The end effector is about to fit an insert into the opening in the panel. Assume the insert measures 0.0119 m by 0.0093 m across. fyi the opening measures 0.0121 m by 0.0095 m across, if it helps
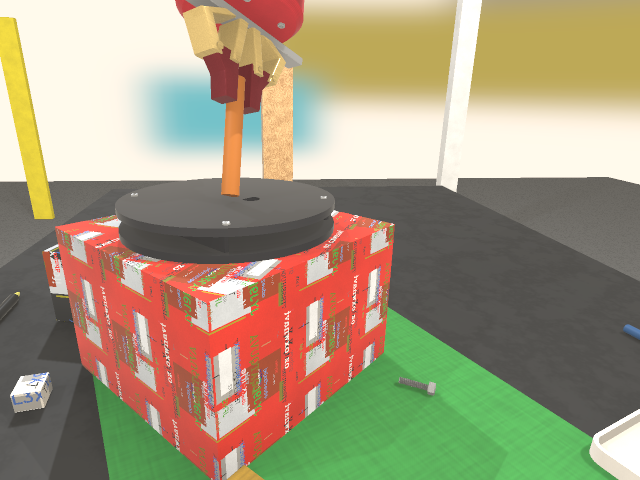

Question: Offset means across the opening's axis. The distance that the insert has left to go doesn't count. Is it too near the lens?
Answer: Yes
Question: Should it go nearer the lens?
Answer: No
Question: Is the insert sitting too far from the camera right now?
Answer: No
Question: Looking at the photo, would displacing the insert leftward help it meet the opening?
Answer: No
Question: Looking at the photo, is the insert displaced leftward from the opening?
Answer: Yes
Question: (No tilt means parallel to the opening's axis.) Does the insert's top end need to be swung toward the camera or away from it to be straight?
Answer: The top end needs to be swung toward the camera.
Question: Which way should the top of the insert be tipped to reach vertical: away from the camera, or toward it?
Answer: toward
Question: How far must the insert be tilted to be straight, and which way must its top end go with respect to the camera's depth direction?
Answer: 21 degrees, top end toward the camera
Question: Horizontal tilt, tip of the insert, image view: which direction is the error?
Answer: Left
